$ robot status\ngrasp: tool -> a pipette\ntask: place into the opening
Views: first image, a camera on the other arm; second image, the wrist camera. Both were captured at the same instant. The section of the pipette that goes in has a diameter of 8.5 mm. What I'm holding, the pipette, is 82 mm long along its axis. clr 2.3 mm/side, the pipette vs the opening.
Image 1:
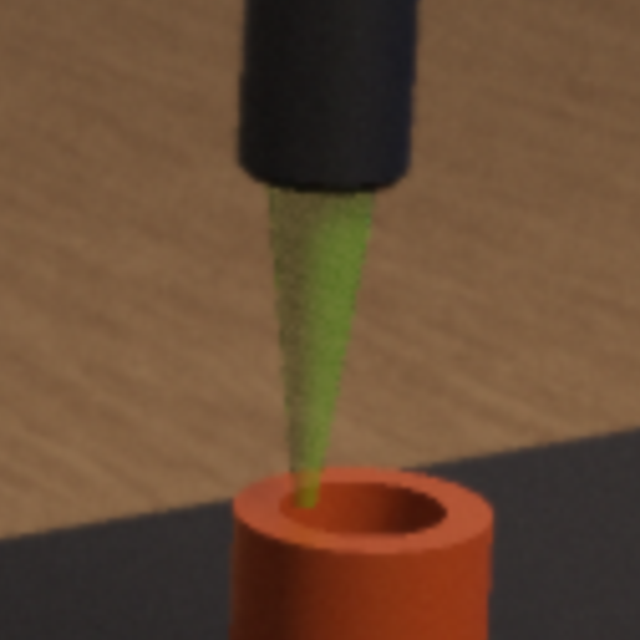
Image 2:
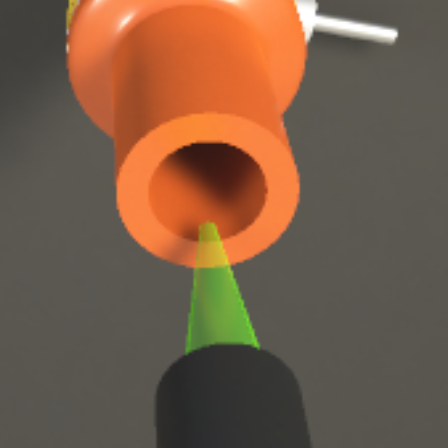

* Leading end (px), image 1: [304, 505]
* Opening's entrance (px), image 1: [362, 508]
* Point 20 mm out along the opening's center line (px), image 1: [373, 259]
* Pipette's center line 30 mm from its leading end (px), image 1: [324, 126]
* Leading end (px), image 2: [207, 228]
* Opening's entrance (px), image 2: [207, 192]
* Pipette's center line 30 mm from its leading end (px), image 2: [231, 427]
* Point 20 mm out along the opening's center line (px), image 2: [226, 313]
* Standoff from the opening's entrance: 0.2 mm
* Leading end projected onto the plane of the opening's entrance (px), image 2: [207, 227]
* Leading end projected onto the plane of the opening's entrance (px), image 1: [303, 507]

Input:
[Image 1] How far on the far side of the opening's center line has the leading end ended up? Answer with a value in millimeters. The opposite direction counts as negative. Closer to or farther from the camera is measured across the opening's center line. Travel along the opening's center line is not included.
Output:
-0.4

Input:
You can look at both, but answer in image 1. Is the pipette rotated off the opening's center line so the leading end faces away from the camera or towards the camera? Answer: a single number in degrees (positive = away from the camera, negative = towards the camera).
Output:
-1.3

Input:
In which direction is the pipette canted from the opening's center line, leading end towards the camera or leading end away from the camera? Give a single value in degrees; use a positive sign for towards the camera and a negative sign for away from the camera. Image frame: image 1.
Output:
1.3
